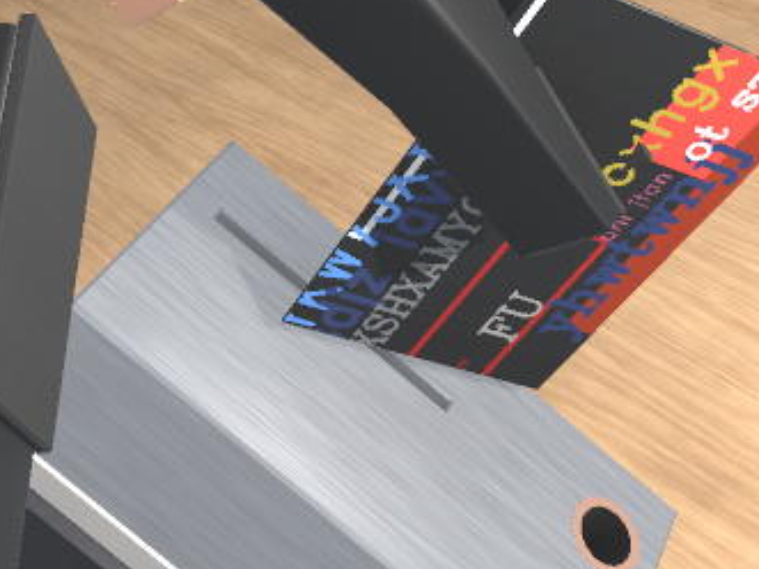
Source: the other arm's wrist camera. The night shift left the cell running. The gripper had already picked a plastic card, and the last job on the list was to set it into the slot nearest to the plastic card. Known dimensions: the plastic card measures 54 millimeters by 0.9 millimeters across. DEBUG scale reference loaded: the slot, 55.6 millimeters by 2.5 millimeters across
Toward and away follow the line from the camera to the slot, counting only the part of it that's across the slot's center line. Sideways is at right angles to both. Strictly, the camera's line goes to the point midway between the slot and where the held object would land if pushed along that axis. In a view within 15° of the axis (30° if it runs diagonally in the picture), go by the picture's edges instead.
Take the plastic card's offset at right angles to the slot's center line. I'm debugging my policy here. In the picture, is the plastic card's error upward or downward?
Downward
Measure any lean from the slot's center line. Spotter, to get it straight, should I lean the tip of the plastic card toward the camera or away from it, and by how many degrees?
Away from the camera, 5°
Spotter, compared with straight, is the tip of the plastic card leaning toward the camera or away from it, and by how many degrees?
Toward the camera, 5°
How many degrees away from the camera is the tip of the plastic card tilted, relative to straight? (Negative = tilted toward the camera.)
-5°
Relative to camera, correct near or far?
Near
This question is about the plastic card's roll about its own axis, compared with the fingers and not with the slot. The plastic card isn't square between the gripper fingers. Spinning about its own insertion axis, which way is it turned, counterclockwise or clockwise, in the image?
counterclockwise
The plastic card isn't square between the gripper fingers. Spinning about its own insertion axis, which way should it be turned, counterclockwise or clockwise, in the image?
clockwise
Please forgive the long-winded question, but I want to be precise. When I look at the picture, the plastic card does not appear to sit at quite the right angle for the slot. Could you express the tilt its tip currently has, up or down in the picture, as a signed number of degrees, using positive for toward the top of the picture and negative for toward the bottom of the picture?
-5°
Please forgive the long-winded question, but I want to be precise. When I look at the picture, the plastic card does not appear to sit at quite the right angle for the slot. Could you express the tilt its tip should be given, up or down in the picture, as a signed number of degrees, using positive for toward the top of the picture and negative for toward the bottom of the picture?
+5°
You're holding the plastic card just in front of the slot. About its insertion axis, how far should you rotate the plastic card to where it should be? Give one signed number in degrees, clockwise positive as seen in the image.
+30°
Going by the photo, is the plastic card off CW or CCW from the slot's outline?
It's off 30° CCW.
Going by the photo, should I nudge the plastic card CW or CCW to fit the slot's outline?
Nudge it 30° CW.
